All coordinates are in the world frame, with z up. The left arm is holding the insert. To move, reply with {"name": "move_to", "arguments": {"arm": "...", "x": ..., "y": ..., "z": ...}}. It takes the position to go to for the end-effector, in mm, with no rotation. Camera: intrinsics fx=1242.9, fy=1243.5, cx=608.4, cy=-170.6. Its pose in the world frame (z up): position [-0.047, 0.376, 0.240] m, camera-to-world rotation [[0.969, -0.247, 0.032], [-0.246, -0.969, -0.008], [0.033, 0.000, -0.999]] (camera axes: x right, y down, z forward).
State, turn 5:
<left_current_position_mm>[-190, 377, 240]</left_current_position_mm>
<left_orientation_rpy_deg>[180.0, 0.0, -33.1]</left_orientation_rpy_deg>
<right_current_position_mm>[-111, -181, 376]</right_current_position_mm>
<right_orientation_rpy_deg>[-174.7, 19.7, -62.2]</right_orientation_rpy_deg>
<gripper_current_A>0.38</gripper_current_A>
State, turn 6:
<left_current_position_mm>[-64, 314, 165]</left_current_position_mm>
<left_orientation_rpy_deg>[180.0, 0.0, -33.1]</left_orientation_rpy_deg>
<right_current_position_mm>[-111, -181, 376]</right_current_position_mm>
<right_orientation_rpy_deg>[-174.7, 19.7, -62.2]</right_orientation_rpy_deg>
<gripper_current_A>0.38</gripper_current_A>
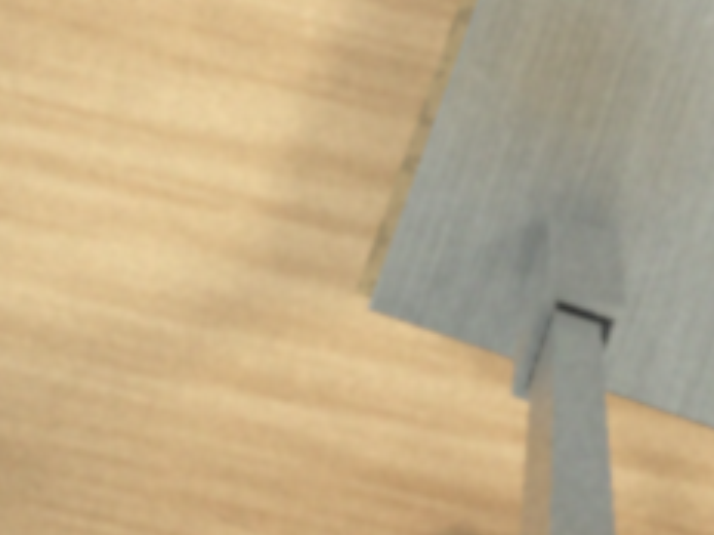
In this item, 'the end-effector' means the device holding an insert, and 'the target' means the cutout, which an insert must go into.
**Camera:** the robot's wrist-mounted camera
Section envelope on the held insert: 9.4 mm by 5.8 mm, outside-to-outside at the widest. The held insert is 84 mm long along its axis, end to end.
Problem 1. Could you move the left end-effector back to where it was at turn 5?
{"name": "move_to", "arguments": {"arm": "left", "x": -190, "y": 377, "z": 240}}

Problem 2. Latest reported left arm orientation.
[180.0, 0.0, -33.1]

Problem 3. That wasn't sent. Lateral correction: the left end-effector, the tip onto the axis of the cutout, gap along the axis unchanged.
{"name": "move_to", "arguments": {"arm": "left", "x": -64, "y": 313, "z": 165}}

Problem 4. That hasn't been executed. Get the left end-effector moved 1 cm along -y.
{"name": "move_to", "arguments": {"arm": "left", "x": -64, "y": 304, "z": 165}}
